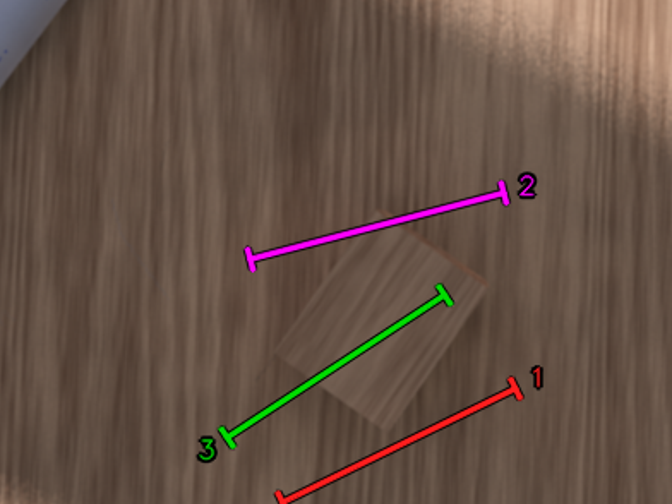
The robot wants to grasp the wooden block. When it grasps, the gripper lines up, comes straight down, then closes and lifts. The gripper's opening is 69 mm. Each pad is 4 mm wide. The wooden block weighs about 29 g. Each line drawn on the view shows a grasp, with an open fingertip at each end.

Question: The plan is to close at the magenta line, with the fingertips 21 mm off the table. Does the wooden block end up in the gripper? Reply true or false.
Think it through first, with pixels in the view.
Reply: Open fingertips: (250, 259) and (503, 192)
Way in: clear.
The fingers overlap it by 10 mm from their tips.
They meet a corner or a slope.
That's too steep for friction to hold.
Answer: false
